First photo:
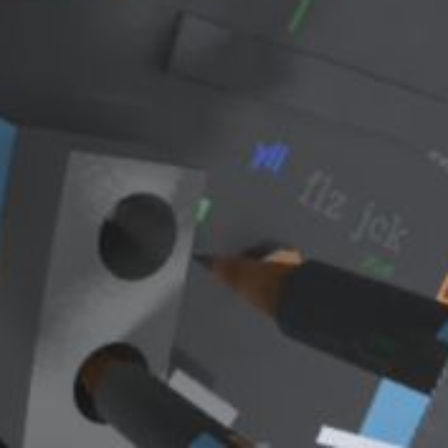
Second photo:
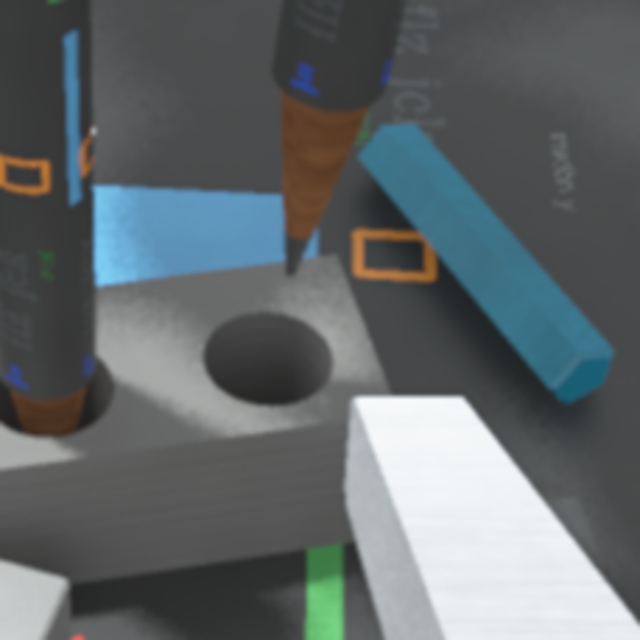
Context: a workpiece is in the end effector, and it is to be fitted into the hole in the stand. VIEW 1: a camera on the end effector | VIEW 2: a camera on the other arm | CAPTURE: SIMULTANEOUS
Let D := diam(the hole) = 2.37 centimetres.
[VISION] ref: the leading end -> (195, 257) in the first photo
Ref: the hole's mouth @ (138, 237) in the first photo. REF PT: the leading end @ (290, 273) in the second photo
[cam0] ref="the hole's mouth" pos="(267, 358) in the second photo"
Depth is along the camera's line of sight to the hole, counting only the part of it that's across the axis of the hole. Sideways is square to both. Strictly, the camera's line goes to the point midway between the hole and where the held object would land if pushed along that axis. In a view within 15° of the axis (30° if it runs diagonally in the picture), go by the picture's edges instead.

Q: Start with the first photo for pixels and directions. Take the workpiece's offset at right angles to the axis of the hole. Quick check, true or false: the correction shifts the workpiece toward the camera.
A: True

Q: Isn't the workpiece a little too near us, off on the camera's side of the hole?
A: No

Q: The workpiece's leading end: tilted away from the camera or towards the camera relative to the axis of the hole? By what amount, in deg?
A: 0°

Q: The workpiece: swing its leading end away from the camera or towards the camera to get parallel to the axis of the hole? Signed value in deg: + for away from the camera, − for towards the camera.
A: 0

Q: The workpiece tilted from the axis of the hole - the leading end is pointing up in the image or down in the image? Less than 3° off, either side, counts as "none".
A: down

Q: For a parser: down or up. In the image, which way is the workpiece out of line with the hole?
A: up
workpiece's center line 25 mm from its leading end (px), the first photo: (257, 281)
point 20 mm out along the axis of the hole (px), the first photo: (177, 258)
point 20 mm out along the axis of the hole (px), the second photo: (275, 278)
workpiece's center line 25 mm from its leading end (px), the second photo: (312, 160)
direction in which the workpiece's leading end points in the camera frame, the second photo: [-0.06, 0.64, 0.76]
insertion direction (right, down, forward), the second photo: [0.00, 0.65, 0.76]
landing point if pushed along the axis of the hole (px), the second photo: (280, 367)
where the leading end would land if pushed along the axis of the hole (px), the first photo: (148, 231)

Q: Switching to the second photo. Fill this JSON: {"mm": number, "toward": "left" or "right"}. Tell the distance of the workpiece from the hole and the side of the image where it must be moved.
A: {"mm": 2.4, "toward": "left"}

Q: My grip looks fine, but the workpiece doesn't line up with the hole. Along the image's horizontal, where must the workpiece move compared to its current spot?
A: To the left of it.
